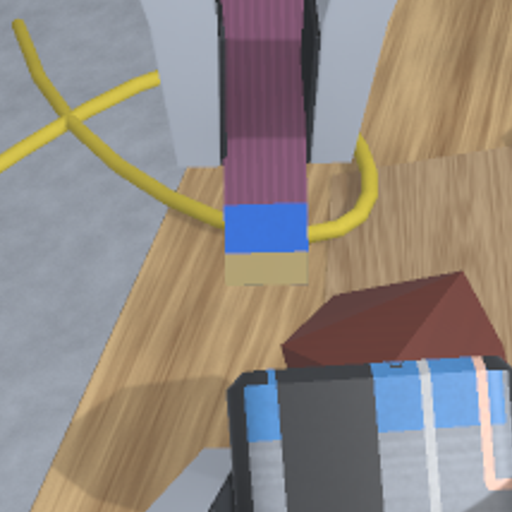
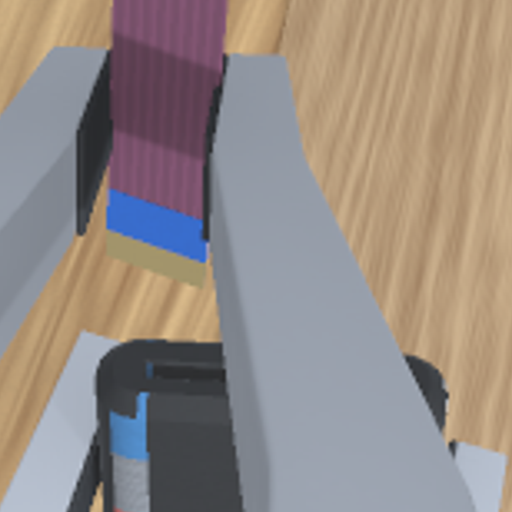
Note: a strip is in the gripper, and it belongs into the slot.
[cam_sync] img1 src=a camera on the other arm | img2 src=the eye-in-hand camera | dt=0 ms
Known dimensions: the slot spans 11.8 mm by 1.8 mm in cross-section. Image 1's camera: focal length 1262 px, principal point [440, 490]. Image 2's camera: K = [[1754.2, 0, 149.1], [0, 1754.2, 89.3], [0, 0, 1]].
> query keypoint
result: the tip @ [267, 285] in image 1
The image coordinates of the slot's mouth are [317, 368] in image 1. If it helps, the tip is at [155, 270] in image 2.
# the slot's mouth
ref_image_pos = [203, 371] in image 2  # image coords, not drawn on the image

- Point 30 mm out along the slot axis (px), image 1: [297, 126]
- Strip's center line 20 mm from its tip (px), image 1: [264, 123]
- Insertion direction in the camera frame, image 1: [0.08, 1.00, 0.01]
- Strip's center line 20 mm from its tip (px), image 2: [162, 130]
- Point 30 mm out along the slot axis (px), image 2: [202, 158]
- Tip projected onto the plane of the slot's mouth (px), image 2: [157, 344]
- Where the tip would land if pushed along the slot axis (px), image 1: [274, 374]
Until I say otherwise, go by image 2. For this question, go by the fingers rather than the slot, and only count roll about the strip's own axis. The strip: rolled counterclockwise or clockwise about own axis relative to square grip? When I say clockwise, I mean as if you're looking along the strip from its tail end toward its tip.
Clockwise
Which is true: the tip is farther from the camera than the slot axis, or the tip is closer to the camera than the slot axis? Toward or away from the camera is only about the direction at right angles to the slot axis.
Farther
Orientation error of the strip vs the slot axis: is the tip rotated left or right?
Left
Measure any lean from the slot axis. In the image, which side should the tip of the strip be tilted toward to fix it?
Right
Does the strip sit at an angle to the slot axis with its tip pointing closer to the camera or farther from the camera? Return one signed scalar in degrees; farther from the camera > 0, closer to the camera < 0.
3
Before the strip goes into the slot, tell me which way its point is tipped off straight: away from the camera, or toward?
Away
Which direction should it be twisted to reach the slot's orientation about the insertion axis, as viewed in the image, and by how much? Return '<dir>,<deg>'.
counterclockwise,18
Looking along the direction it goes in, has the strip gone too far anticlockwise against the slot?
No
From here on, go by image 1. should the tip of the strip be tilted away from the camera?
no
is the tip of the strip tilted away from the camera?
yes
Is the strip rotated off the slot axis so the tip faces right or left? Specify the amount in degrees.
4° left
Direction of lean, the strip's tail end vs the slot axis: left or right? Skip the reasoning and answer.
Right
